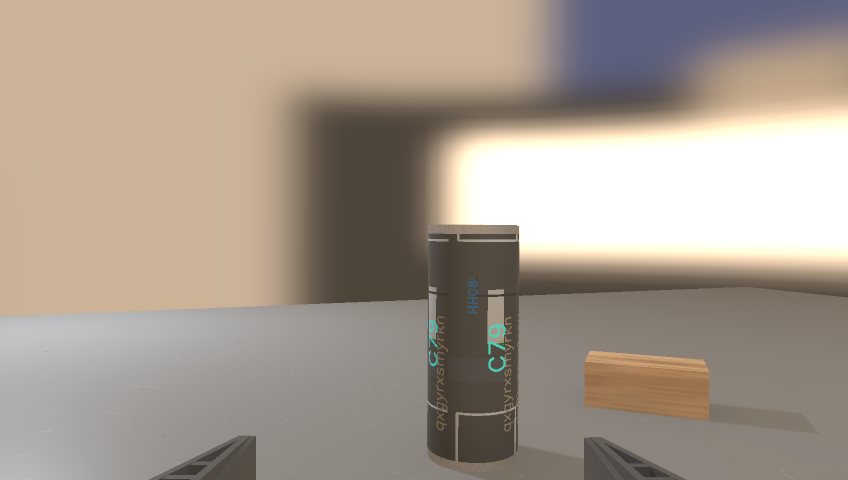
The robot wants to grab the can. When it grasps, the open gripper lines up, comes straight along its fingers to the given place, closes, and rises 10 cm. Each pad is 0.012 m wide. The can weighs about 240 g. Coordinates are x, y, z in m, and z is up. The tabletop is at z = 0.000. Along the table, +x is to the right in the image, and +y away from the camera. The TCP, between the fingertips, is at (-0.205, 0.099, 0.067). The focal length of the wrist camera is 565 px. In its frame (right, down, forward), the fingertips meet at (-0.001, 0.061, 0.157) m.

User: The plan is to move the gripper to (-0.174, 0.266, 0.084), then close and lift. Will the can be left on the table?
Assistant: No
